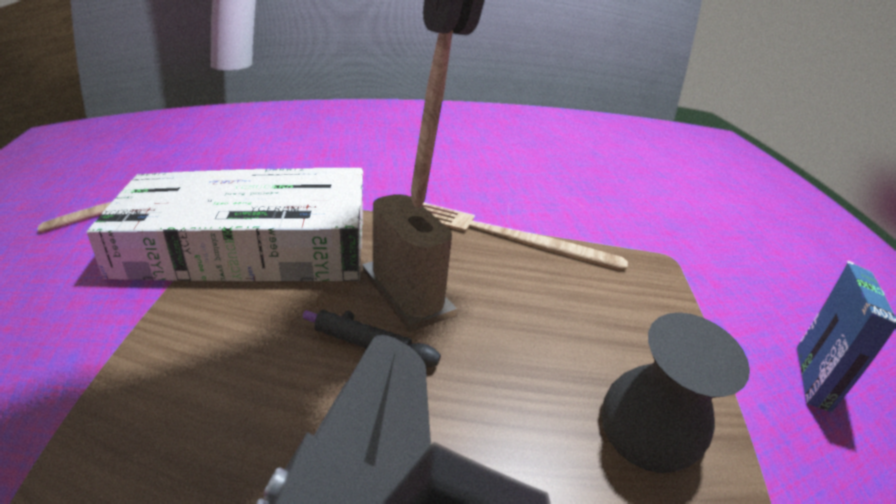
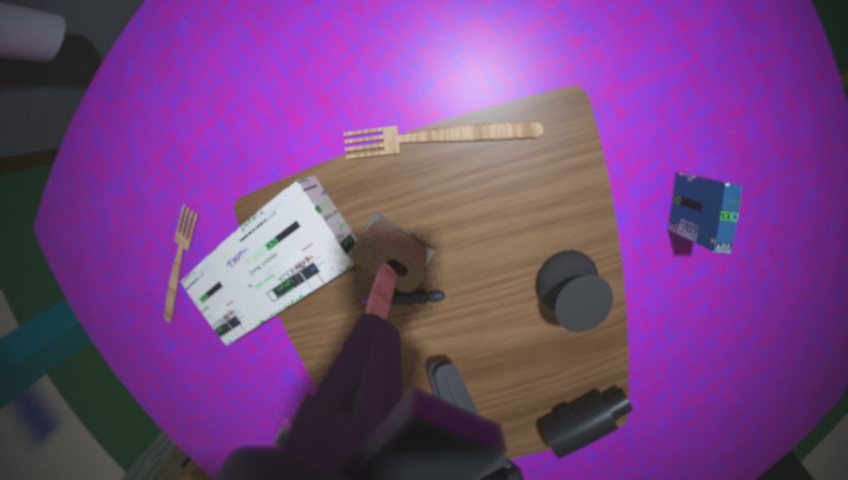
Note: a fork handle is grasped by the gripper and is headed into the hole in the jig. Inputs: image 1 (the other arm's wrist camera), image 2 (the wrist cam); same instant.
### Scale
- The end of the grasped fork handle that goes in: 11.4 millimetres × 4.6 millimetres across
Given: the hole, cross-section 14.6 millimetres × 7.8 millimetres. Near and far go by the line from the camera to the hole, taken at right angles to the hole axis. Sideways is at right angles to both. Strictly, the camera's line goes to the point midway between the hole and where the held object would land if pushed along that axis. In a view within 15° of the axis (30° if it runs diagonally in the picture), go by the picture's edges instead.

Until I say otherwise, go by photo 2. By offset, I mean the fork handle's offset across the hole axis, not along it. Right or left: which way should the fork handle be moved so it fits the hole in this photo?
right

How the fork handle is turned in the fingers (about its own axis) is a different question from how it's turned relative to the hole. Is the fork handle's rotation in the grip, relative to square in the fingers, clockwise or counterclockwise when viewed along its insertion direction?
Clockwise

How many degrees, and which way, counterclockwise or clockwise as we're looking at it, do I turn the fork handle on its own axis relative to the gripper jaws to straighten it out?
13.7 degrees counterclockwise

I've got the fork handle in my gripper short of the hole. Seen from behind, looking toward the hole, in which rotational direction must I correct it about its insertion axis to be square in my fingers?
Counter-clockwise

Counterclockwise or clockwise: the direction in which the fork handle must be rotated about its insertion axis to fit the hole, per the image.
counterclockwise

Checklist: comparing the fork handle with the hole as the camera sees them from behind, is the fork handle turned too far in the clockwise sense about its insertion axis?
Yes

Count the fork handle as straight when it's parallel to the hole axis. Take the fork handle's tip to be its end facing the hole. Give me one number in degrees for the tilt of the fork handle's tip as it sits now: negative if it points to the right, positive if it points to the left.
+3.4°

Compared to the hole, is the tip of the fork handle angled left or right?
Left.

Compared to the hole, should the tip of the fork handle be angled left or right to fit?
Right.

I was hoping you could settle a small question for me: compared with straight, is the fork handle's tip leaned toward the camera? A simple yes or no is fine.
No

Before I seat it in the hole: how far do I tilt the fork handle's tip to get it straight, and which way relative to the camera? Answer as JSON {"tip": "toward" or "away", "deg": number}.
{"tip": "toward", "deg": 3.4}

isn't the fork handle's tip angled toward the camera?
no
